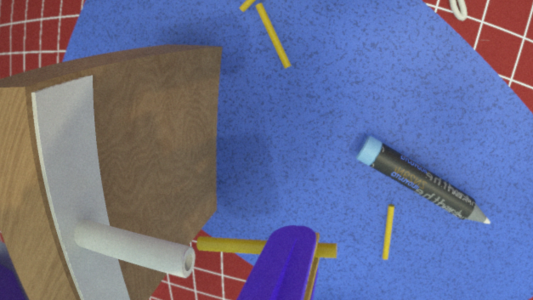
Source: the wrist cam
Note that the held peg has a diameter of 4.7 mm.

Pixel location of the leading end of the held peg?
(199, 243)
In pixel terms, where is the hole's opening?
(188, 262)
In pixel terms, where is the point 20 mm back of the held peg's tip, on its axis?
(253, 246)
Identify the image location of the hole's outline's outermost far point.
(192, 262)
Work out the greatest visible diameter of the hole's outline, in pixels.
17
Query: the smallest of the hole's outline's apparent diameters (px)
7
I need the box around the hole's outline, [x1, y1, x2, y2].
[184, 253, 192, 271]
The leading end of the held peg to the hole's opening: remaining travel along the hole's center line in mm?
2 mm
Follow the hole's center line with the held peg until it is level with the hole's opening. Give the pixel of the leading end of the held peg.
(193, 241)
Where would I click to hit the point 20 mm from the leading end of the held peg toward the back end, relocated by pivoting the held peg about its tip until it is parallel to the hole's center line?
(253, 254)
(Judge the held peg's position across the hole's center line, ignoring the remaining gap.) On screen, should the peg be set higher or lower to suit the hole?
lower
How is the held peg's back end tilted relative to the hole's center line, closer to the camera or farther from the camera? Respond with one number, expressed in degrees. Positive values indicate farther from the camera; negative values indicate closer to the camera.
-6
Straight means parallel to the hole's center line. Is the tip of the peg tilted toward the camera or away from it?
away
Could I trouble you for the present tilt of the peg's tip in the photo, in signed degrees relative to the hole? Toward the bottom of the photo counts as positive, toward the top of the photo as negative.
+7°
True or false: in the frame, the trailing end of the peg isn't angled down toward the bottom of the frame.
True
